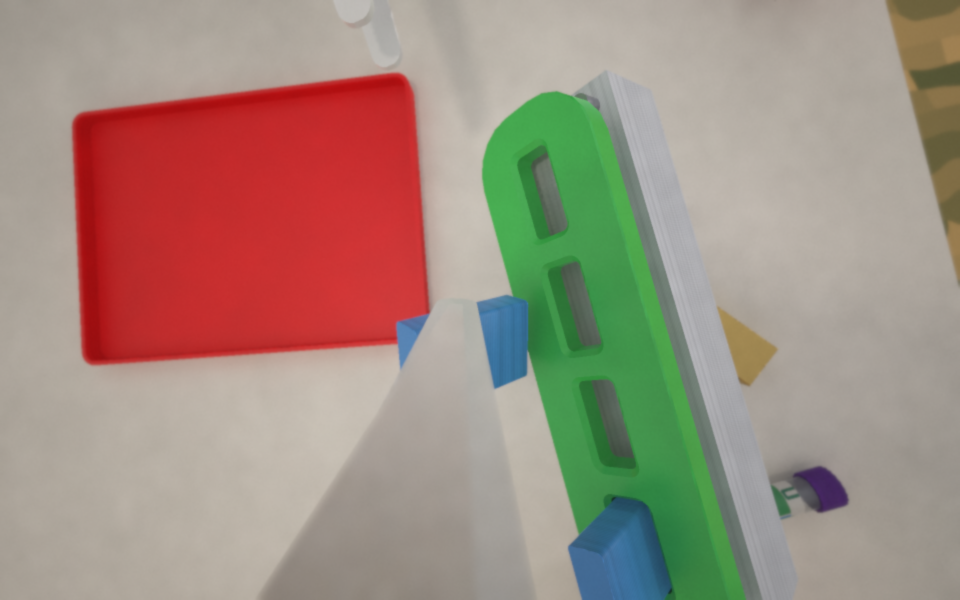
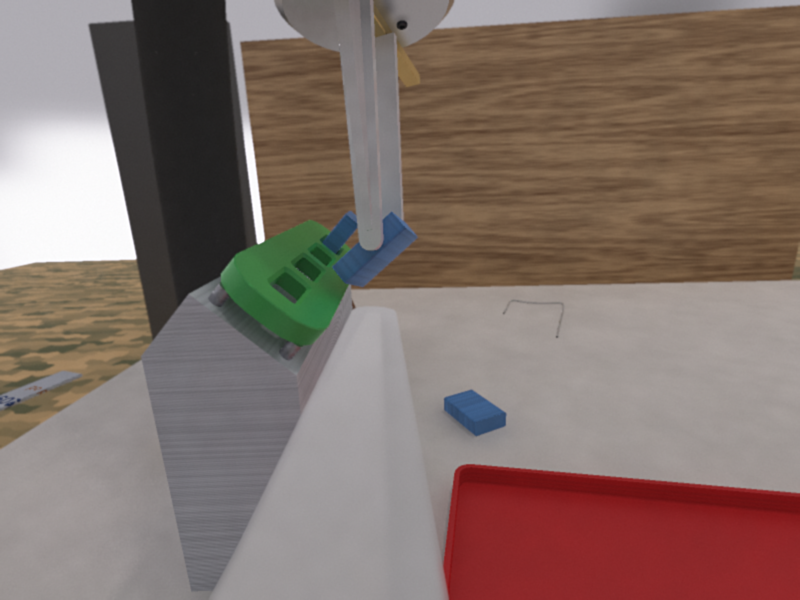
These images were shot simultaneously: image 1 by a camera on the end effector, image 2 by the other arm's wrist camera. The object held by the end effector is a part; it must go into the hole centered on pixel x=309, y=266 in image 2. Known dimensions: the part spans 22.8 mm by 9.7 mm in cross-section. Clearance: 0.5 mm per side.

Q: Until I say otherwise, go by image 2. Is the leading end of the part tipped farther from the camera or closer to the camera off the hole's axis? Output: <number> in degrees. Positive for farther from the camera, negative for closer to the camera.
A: 0
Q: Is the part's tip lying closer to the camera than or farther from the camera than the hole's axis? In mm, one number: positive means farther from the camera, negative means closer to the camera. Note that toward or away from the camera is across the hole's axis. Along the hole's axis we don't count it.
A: 4
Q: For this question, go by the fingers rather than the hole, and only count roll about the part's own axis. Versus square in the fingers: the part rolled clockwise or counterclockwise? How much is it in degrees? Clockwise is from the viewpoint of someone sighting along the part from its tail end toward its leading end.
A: 1 deg clockwise
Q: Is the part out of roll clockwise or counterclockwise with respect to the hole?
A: clockwise
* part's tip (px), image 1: [516, 335]
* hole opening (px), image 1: [570, 307]
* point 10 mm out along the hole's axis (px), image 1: [547, 314]
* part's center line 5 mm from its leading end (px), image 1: [502, 339]
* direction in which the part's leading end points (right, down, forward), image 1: [0.79, -0.19, 0.59]
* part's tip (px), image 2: [348, 277]
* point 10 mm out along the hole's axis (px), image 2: [323, 249]
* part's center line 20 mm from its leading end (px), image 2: [381, 247]
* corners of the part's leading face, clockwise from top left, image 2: [331, 266], [351, 271], [363, 287], [344, 283]
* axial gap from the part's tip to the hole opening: 6 mm
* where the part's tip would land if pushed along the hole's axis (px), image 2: [339, 288]
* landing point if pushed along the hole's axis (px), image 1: [530, 330]
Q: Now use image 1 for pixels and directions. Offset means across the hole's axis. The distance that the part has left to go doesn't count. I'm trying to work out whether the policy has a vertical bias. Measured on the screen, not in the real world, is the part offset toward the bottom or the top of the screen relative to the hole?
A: Bottom
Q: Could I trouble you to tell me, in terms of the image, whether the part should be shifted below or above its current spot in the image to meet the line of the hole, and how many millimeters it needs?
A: Above, 3 mm
